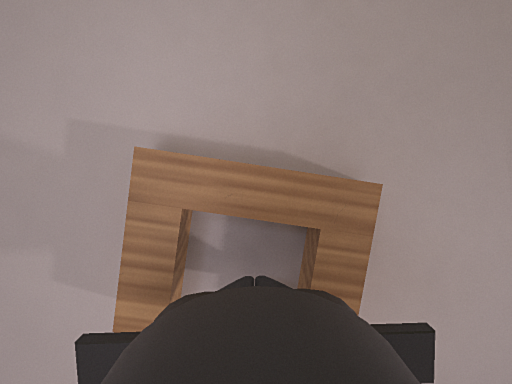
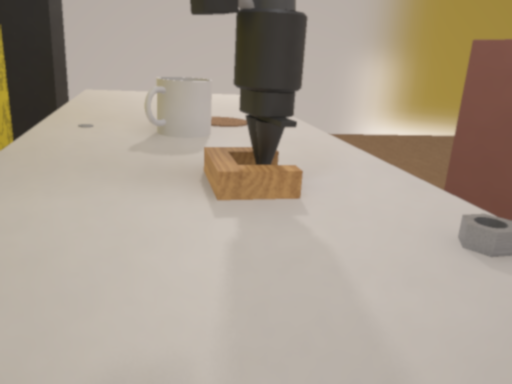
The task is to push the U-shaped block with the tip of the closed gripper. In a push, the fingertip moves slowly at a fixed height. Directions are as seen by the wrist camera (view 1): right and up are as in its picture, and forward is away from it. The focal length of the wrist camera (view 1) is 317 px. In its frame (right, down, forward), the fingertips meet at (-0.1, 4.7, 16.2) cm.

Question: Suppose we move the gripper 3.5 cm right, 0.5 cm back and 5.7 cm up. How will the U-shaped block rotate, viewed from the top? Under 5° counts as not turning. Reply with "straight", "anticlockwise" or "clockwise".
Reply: anticlockwise

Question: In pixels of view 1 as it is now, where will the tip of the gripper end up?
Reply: (324, 171)

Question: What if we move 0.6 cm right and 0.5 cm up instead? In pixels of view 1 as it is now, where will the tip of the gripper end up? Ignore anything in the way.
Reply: (267, 273)

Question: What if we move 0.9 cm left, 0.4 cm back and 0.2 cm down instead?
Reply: (236, 288)

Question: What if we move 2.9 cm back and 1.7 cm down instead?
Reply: (254, 344)
